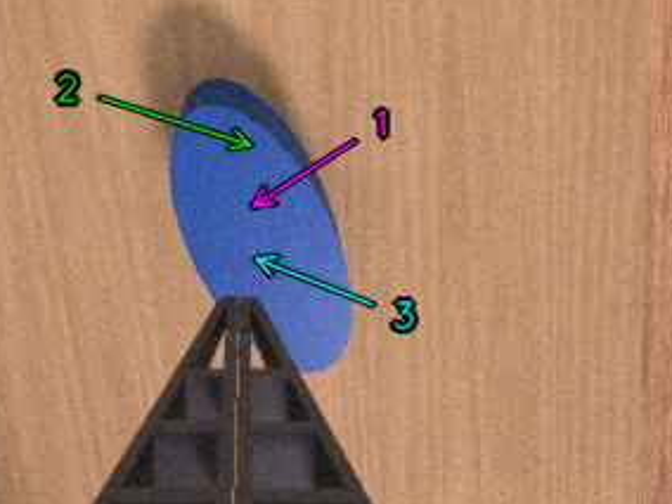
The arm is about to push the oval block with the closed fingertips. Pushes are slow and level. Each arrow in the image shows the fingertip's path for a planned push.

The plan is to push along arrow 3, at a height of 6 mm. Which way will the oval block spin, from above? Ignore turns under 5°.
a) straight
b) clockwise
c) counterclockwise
b
